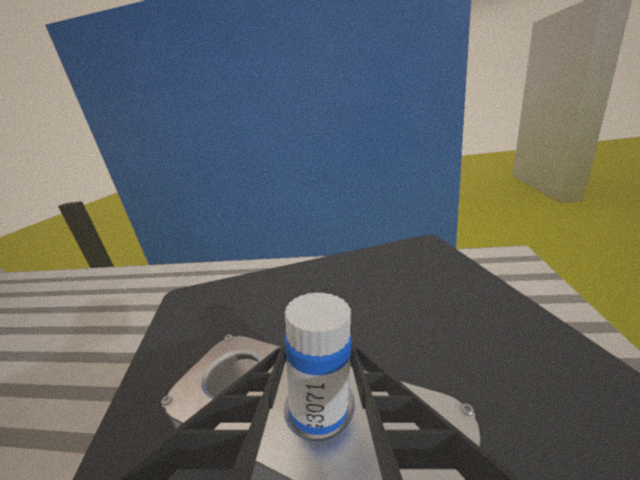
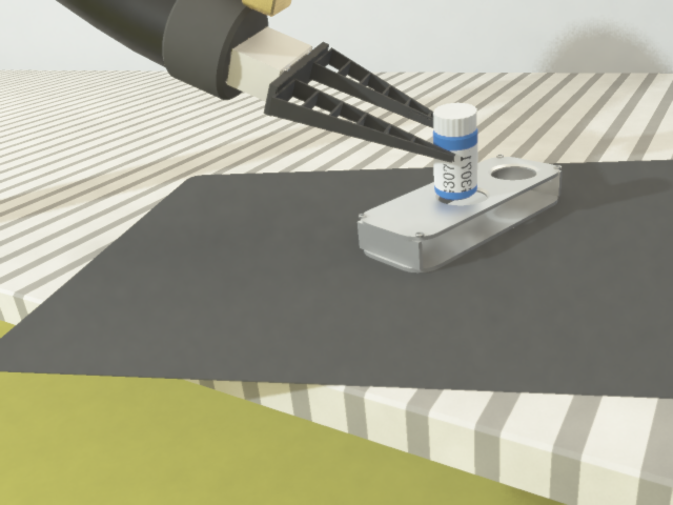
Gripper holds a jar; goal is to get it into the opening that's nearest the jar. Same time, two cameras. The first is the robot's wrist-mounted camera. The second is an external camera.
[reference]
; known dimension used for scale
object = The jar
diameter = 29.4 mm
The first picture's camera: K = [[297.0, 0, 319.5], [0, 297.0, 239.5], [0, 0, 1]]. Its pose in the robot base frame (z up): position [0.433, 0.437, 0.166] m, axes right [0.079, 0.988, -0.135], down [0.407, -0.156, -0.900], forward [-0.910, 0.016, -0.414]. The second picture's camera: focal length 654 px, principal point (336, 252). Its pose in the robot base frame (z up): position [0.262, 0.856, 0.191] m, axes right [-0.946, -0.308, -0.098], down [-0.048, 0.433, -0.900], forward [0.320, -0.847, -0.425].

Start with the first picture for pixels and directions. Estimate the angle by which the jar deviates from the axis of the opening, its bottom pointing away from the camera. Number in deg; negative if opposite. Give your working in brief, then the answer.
Bottom at (318, 409)
50 mm back along its center line: (318, 327)
If it were straight, that would be at (302, 332)
The difference has a component of 1.4 px away from the camera
At about 1.56 px/mm, that's 1.4 / 1.56 = 0.9 mm
Its tail end leans asin(0.9 / 50) = 1° that way, so its bottom points towards the camera
So: -1
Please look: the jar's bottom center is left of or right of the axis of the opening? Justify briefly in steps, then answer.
Bottom at (318, 409), opening at (319, 404)
Gap along the axis ≈ 2.8 mm
Pushed straight in, it lands at (319, 412)
Its miss has a component of 1.8 px left
Scale that way ≈ 1.96 px/mm
Offset = 1.8 / 1.96 = 0.9 mm
So: Left
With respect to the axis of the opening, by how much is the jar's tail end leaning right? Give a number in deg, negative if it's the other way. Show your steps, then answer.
Bottom at (318, 409)
50 mm back along its center line: (318, 327)
If it were straight, that would be at (302, 332)
The difference has a component of 16.2 px right
At about 2.31 px/mm, that's 16.2 / 2.31 = 7.0 mm
Its tail end leans asin(7.0 / 50) = 8° that way, so its bottom points left
So: 8
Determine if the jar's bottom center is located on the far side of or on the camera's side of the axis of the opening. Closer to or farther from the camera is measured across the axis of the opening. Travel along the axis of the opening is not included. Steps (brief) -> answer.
The first picture: bottom at (318, 409), opening at (319, 404)
The second picture: bottom at (455, 191), opening at (462, 195)
Let g be the gap along the axis, d the offset away from the first picture's camera, and s the offset to the right in the first picture
s ≈ -0.9 mm
In the first picture it looks -2.0 mm out along the axis: 0.6 g + 0.8 d = -2.0
In the second picture it looks 3.0 mm out along the axis: 0.93 g - 0.01 d - 0.36 s = 3.0
Solving: g = 2.8 mm, d = -4.6 mm
So: Camera's side
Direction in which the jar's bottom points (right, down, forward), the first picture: [0.00, 0.93, 0.38]
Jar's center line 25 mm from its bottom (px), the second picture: (455, 158)
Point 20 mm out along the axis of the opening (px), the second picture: (462, 168)
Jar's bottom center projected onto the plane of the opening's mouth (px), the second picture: (455, 195)
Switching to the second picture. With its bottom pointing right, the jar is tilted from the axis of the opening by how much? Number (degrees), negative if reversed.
-1
